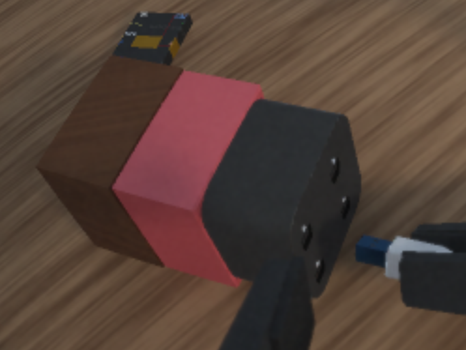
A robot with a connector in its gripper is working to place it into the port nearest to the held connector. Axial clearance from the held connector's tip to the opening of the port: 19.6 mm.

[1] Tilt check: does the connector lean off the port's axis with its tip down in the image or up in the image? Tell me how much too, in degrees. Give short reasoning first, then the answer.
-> Tip at (358,248)
10 mm back along its center line: (385,254)
If it were straight, that would be at (385,254)
The difference has a component of 0.2 px down in the image
At about 2.84 px/mm, that's 0.2 / 2.84 = 0.1 mm
Its tail end leans asin(0.1 / 10) = 1° that way, so its tip points up in the image
Answer: 1° up
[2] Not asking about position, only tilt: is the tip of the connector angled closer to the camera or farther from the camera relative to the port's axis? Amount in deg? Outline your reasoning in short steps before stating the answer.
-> If it were straight, the connector would be seen about 74° from end-on
It's seen about 74° from end-on
Its tail end leans 74 - 74 = 0°
Answer: 0°
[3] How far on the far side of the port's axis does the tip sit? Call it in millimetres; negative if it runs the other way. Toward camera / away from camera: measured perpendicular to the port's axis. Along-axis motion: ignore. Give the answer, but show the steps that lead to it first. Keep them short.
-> Tip at (358,248), port at (307,238)
Gap along the axis ≈ 19.6 mm
Pushed straight in, it lands at (308,236)
Its miss has a component of 0.6 px farther from the camera
Scale that way ≈ 0.95 px/mm
Offset = 0.6 / 0.95 = 0.6 mm
Answer: +0.6
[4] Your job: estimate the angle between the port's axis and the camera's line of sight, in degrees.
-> 70
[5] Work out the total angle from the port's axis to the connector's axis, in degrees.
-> 1
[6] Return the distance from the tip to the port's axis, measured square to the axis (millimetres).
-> 1.0
